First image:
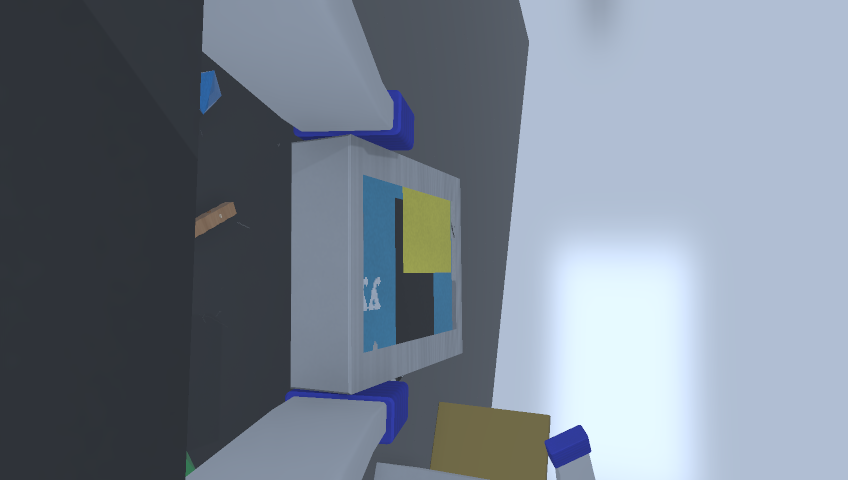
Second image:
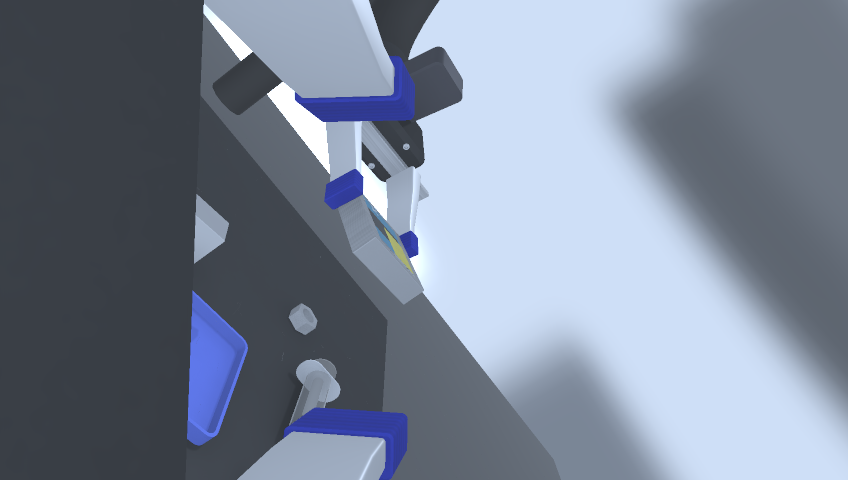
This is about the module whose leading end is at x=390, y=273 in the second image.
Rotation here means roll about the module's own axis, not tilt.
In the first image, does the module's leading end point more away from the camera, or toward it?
Away

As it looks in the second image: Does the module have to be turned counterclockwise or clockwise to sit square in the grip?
Counterclockwise

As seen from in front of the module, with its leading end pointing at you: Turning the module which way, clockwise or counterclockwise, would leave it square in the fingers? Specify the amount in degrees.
2 deg counterclockwise

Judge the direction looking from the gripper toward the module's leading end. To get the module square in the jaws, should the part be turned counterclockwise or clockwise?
Clockwise

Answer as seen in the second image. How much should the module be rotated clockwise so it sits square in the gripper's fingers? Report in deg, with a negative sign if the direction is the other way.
-2
